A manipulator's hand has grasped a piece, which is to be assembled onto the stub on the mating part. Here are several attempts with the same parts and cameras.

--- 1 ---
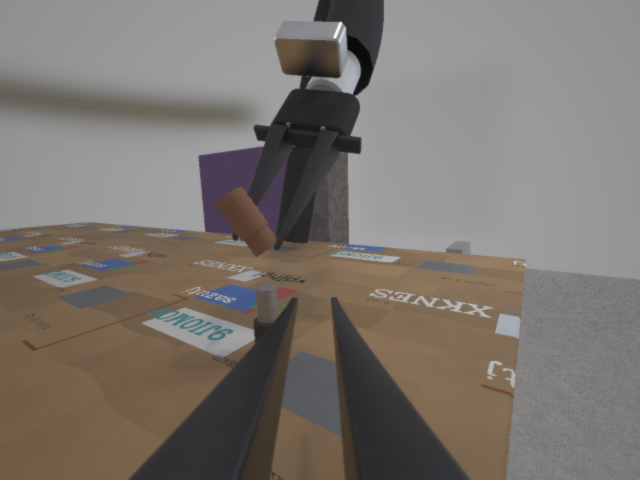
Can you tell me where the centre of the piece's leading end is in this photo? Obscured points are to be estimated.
[267, 249]

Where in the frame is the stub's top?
[266, 287]

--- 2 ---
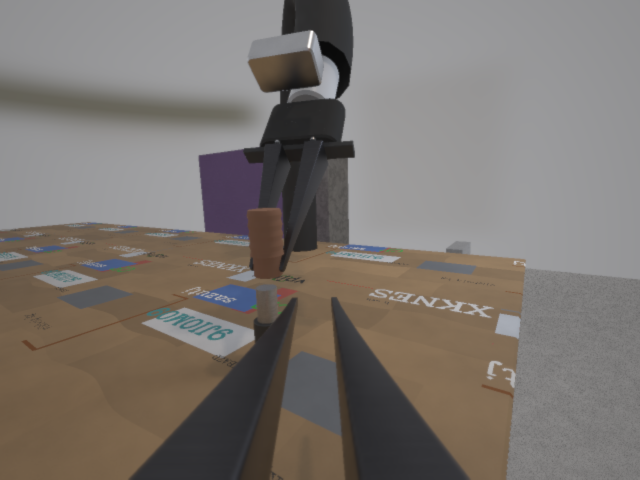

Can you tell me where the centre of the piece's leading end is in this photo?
[268, 274]

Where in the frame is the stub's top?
[266, 287]

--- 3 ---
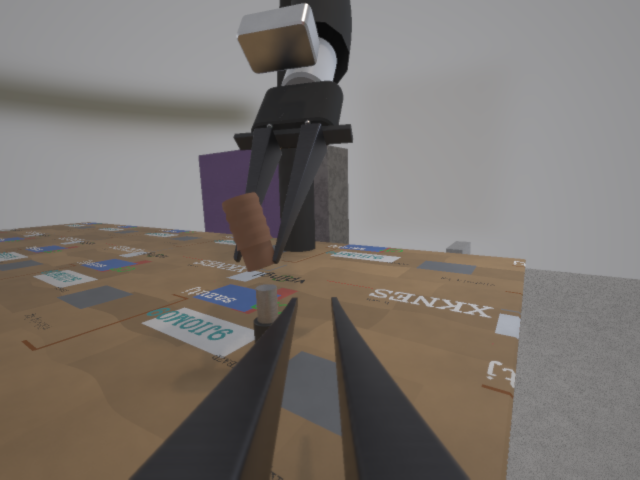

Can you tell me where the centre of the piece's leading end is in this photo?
[263, 266]

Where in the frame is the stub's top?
[266, 287]

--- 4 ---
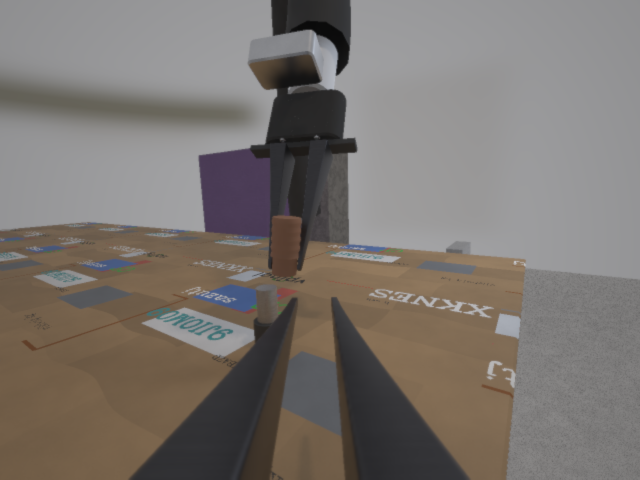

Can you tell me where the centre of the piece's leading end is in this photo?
[284, 273]

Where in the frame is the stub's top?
[266, 287]

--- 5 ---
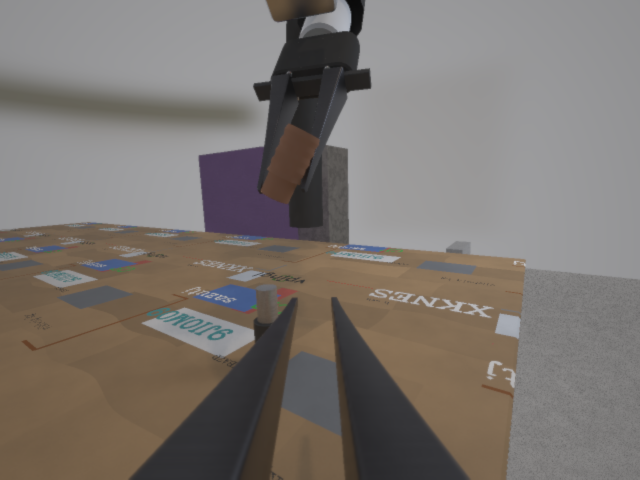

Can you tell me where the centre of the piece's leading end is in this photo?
[274, 197]

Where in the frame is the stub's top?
[266, 287]

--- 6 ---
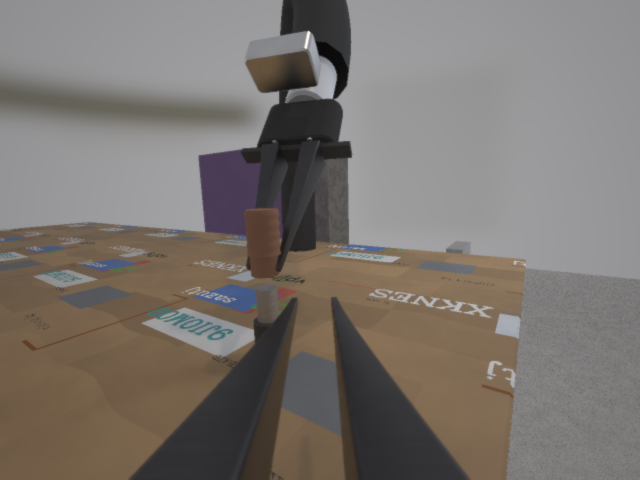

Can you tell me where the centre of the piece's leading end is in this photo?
[265, 274]

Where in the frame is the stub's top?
[266, 287]

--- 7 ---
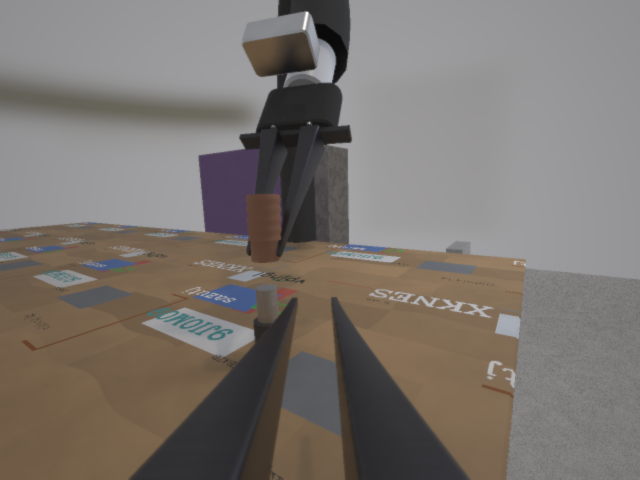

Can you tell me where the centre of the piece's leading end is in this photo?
[265, 260]

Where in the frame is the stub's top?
[266, 287]

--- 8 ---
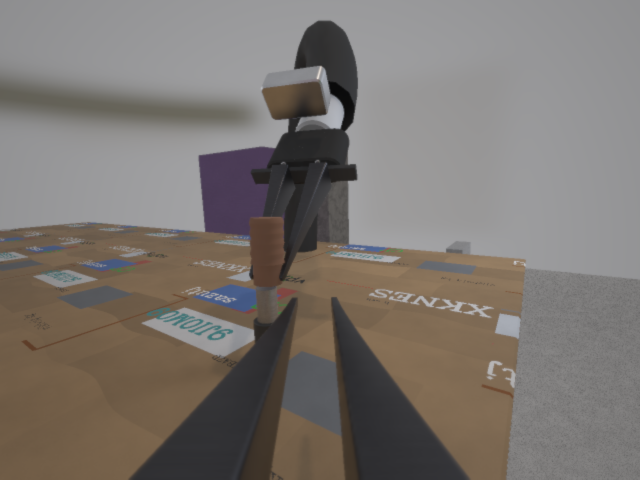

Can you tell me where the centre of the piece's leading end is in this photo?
[268, 283]

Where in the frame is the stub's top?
[266, 287]
